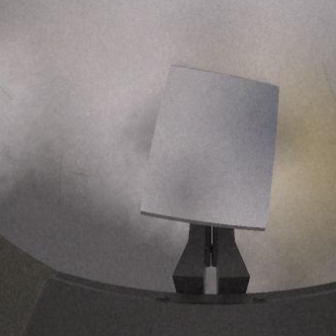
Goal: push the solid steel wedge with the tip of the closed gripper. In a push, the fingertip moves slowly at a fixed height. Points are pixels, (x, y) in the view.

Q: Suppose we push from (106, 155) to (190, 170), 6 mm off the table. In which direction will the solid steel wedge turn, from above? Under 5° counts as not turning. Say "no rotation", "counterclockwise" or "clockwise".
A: counterclockwise
